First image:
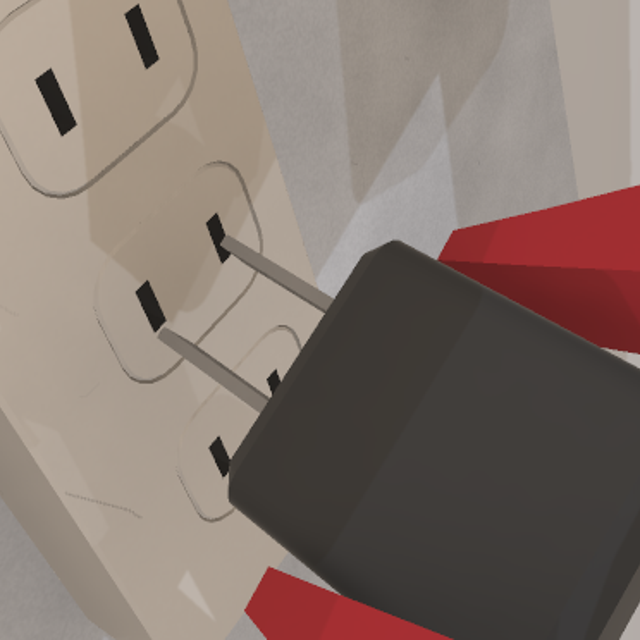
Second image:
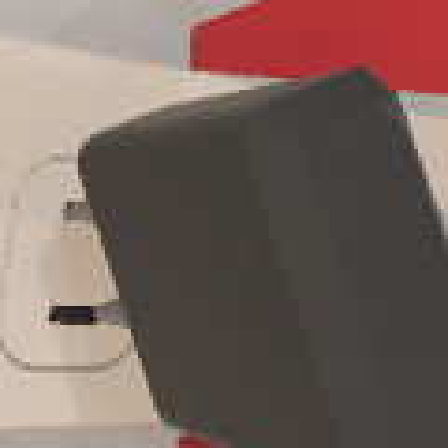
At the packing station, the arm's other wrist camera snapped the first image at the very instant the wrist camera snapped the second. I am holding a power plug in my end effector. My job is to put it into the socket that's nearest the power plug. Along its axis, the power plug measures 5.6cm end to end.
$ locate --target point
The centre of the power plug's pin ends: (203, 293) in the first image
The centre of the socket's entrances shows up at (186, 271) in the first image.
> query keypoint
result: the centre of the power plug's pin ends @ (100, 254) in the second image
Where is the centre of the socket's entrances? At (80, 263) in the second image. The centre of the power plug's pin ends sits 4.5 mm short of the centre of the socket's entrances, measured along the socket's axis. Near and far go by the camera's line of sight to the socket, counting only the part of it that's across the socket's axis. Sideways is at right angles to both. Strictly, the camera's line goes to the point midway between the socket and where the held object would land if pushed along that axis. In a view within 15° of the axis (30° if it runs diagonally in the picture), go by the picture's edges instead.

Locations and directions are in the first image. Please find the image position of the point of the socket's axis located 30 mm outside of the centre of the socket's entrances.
(391, 350)

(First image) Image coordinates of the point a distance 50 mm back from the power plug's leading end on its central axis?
(579, 543)

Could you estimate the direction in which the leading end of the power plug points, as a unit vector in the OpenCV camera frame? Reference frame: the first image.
[-0.74, -0.38, 0.56]

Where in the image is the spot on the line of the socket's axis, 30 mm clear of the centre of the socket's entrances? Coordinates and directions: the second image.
(224, 313)

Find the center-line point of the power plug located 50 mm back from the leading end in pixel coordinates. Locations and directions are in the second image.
(354, 275)

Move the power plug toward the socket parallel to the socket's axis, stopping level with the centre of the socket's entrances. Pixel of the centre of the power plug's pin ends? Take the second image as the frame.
(82, 248)

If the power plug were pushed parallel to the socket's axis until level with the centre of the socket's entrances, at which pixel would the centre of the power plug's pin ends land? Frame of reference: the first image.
(176, 282)

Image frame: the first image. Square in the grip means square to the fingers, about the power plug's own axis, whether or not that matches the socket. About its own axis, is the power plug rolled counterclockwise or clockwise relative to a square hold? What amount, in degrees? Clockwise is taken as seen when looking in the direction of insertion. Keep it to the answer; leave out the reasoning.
counterclockwise, 17°

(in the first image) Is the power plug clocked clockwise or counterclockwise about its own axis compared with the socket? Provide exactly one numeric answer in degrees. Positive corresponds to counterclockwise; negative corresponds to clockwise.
25

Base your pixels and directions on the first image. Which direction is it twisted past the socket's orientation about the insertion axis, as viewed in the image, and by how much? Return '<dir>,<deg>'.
counterclockwise,25

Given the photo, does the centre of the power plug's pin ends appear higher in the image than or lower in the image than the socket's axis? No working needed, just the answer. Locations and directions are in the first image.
lower

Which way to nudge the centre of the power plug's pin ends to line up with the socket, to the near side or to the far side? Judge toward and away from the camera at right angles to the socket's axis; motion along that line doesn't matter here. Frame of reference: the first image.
far side

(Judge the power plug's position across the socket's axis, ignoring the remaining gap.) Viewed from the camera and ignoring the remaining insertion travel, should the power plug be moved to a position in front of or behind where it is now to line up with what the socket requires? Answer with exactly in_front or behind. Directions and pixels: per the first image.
behind

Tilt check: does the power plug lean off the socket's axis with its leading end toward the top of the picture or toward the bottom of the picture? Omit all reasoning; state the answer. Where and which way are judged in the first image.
up

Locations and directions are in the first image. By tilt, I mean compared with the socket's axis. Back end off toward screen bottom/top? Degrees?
Toward screen bottom, 10°
